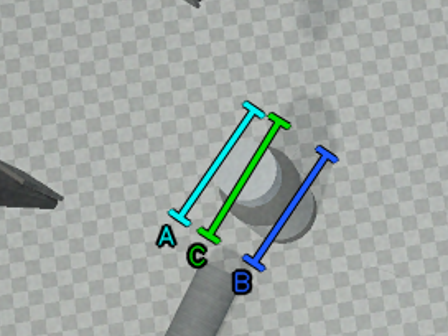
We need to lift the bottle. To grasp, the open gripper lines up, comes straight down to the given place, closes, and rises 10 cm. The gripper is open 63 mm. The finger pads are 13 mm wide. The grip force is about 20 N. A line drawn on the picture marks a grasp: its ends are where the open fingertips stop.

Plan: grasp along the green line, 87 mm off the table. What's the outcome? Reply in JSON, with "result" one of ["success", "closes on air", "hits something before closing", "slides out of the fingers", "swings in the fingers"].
{"result": "success"}
